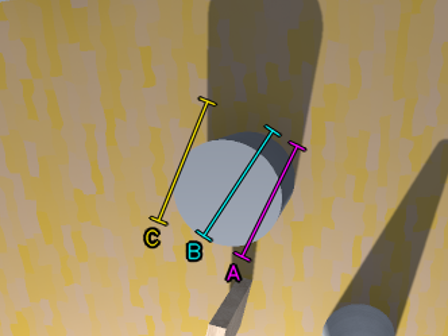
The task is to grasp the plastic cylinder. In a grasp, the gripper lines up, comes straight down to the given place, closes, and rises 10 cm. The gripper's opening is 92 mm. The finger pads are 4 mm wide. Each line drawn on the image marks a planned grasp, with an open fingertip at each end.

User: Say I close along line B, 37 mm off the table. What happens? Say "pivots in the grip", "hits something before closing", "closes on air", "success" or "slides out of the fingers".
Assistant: success
